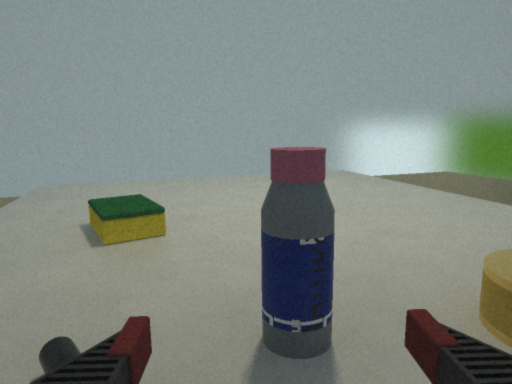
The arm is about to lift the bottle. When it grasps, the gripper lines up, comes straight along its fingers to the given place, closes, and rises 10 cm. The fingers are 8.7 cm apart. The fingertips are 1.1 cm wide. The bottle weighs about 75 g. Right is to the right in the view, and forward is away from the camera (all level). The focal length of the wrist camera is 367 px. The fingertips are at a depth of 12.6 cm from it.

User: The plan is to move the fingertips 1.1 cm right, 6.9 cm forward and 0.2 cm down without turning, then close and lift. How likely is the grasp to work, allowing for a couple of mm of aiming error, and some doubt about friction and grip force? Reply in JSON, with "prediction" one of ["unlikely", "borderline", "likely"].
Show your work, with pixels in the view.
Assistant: Open fingertips: [209, 264] and [373, 260]
Their height above the table: 4.6 cm
Way in: clear.
The fingers overlap it by 1.6 cm from their tips.
Width at the pads: 3.7 cm
Once gripped, the pads press on it about 10° from head-on.
Weight: about 75 g
Center of mass: [297, 256]
The pads can hold that.
Answer: {"prediction": "likely"}
